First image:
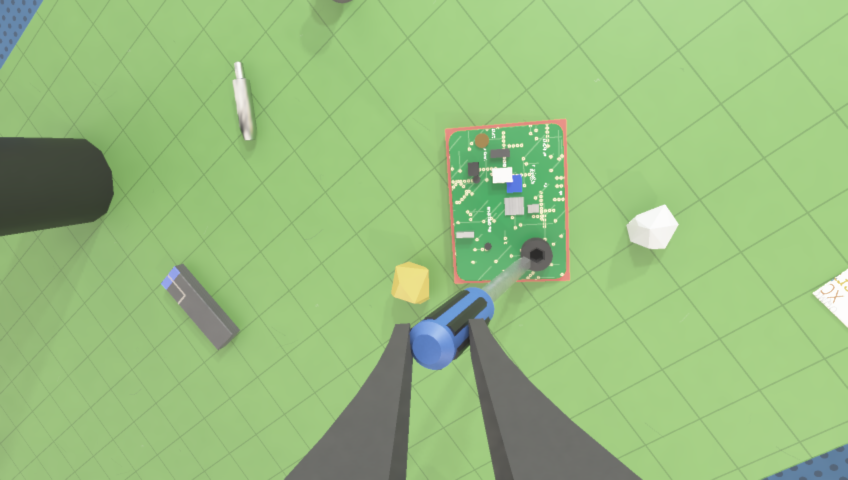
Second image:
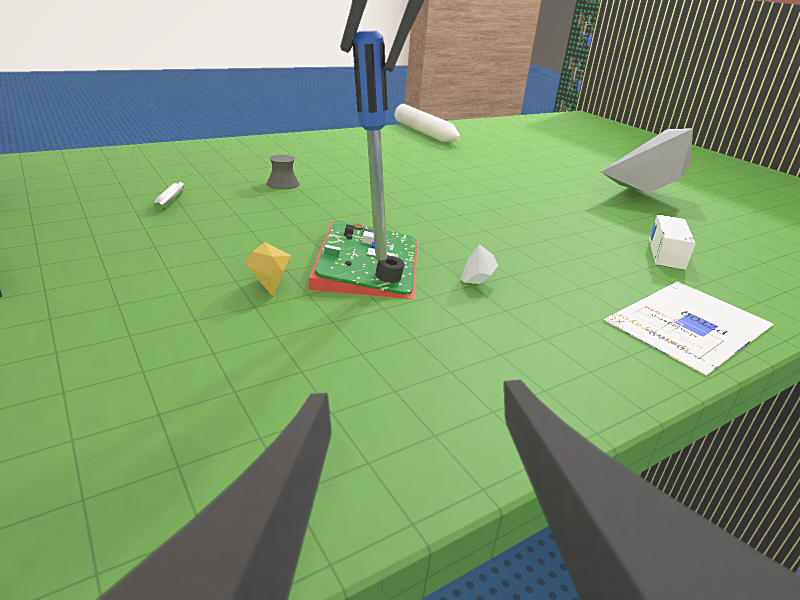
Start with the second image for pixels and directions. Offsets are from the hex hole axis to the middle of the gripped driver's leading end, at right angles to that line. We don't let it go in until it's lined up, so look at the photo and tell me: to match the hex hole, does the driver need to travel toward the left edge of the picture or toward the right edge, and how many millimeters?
Toward the right edge, 6.4 mm
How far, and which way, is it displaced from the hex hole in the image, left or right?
6.4 mm left
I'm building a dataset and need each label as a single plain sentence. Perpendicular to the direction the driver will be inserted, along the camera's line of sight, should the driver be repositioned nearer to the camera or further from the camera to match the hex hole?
It should be repositioned further from the camera.
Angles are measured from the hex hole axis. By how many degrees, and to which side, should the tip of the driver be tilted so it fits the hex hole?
14° to the left
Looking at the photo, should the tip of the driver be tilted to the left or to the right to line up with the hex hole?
To the left.
